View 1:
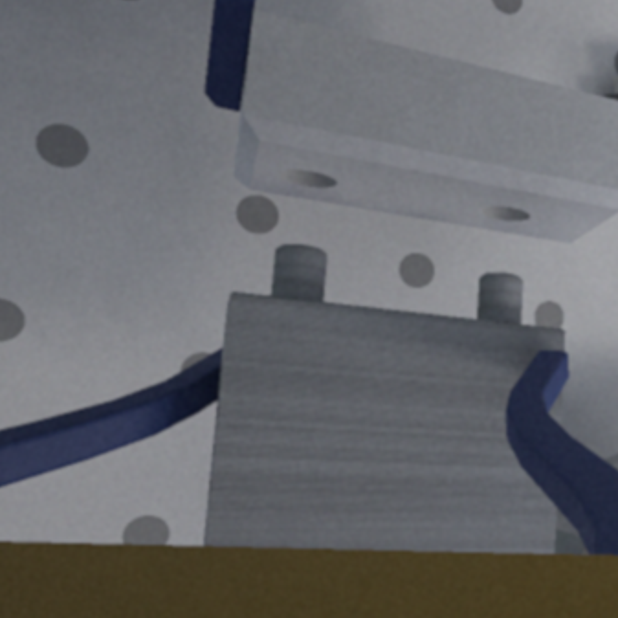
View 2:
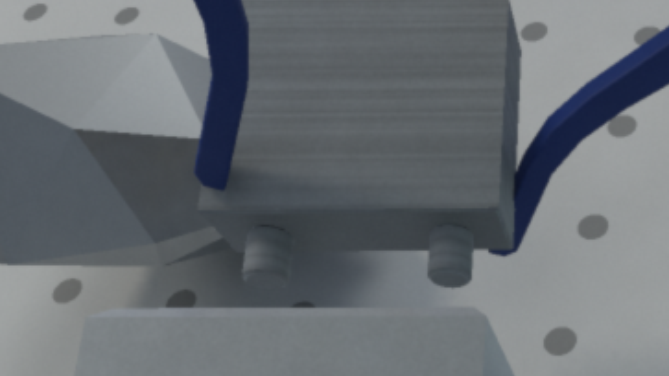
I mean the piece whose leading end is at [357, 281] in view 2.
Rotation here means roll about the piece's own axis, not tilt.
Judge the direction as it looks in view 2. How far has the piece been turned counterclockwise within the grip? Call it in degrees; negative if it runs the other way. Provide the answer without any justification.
30.4

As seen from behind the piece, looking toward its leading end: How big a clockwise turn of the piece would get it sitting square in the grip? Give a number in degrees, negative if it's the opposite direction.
-30.4

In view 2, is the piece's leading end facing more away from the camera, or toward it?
toward
